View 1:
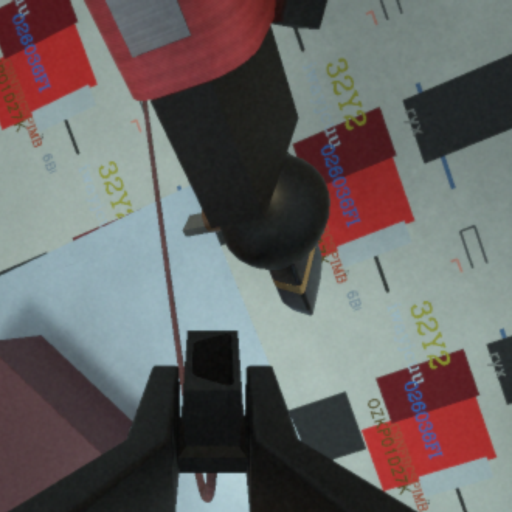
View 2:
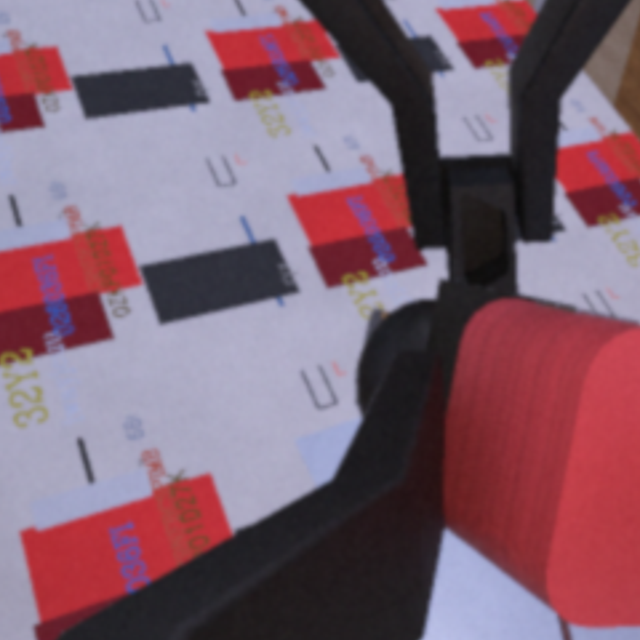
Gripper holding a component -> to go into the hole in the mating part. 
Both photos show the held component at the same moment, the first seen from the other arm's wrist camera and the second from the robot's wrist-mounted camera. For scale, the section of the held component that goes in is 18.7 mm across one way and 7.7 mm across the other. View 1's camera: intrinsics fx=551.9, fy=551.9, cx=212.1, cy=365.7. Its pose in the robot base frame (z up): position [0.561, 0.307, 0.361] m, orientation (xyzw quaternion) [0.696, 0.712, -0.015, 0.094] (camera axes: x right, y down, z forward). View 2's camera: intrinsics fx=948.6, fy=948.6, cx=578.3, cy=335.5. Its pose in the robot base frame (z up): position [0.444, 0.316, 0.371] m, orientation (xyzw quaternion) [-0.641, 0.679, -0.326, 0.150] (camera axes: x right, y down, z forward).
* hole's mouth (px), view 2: (485, 244)
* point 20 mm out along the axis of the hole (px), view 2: (493, 276)
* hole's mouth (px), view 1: (212, 358)

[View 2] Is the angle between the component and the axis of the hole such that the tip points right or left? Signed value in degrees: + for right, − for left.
-22

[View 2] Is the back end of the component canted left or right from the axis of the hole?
right

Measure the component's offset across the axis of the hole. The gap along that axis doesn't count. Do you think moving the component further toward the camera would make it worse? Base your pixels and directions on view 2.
No
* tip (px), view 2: (375, 355)

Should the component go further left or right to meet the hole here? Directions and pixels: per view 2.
right

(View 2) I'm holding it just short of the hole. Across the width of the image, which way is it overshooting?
To the left.
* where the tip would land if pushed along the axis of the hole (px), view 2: (376, 346)

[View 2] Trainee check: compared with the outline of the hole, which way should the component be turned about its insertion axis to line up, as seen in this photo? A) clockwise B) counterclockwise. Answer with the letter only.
B

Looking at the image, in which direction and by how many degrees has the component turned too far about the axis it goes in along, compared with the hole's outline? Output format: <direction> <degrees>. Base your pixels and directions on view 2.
clockwise 19
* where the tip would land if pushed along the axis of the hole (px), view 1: (304, 313)
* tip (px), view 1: (305, 296)
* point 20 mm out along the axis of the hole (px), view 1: (212, 274)
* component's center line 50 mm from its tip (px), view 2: (490, 408)
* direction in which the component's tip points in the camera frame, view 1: [0.39, 0.63, 0.67]
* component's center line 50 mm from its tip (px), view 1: (230, 96)

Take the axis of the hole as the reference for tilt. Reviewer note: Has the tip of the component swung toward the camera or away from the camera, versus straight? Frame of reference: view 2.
The tip has swung 12° away from the camera.

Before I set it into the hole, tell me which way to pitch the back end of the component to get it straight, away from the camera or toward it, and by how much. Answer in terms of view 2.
Away from the camera by 12°
